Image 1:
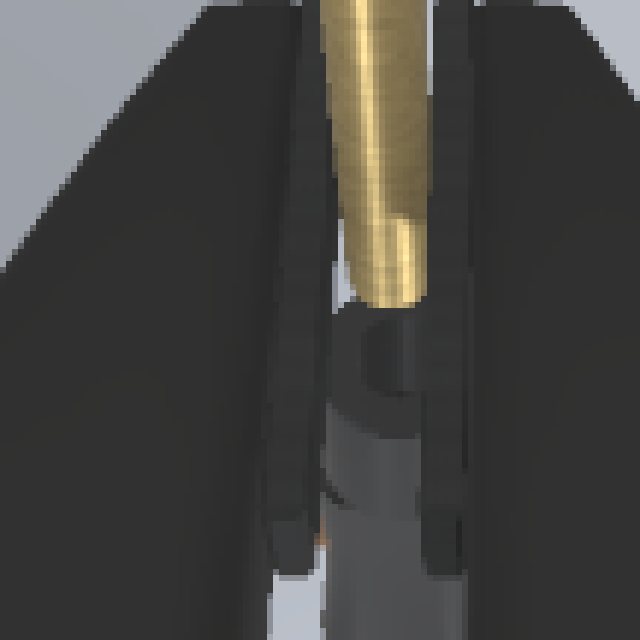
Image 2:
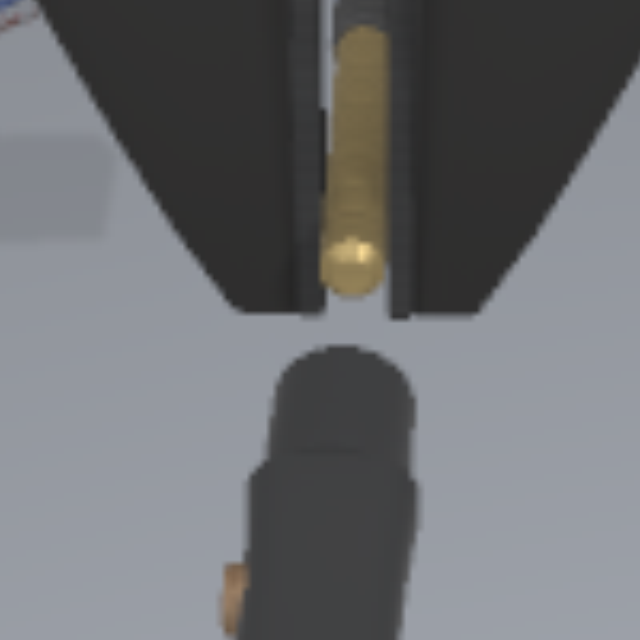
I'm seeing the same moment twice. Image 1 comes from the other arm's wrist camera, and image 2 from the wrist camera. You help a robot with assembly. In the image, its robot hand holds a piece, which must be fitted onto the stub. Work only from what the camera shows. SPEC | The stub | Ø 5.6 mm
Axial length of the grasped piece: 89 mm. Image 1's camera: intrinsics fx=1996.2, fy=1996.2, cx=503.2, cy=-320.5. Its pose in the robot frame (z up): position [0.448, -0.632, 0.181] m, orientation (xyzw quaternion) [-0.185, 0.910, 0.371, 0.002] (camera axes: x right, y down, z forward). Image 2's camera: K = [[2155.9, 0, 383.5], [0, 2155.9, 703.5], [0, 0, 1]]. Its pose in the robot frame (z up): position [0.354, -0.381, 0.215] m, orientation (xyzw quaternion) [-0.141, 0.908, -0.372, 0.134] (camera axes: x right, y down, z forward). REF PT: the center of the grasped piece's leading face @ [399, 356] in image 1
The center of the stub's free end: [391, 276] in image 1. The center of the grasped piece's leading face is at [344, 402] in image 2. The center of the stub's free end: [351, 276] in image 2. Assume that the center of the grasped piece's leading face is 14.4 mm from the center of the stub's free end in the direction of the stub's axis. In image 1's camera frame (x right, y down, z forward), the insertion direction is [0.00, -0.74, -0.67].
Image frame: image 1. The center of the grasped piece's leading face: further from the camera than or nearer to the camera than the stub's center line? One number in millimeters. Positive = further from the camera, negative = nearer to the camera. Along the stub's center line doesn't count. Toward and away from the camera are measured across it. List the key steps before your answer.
Image 1: leading end at [399, 356], stub at [391, 276]
Image 2: leading end at [344, 402], stub at [351, 276]
Let g be the gap along the axis, d the offset away from image 1's camera, and s the offset to the right in image 1
s ≈ 0.2 mm
In image 1 it looks 5.3 mm out along the axis: 0.52 g - 0.85 d = 5.3
In image 2 it looks 9.9 mm out along the axis: 0.53 g + 0.84 d + 0.04 s = 9.9
Solving: g = 14.5 mm, d = 2.6 mm
Final answer: 2.6

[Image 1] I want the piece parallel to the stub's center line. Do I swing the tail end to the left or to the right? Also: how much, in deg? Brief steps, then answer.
Leading end at [399, 356]
30 mm back along its center line: [401, 544]
If it were straight, that would be at [413, 551]
The difference has a component of 11.6 px to the left
At about 12.74 px/mm, that's 11.6 / 12.74 = 0.9 mm
Its tail end leans asin(0.9 / 30) = 2° that way, so its leading end points to the right
Final answer: right, 2°

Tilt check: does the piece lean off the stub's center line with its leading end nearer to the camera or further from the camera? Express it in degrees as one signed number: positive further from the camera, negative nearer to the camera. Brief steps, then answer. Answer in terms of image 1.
Leading end at [399, 356]
30 mm back along its center line: [401, 544]
If it were straight, that would be at [413, 551]
The difference has a component of 8.1 px further from the camera
At about 12.59 px/mm, that's 8.1 / 12.59 = 0.6 mm
Its tail end leans asin(0.6 / 30) = 1° that way, so its leading end points nearer to the camera
Final answer: -1
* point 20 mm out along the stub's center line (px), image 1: [402, 432]
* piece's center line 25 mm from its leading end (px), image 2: [321, 611]
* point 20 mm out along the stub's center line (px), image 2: [343, 416]
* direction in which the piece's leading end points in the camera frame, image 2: [0.05, -0.70, 0.71]
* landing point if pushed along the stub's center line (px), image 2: [350, 303]
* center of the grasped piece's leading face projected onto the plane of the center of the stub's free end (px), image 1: [391, 240]
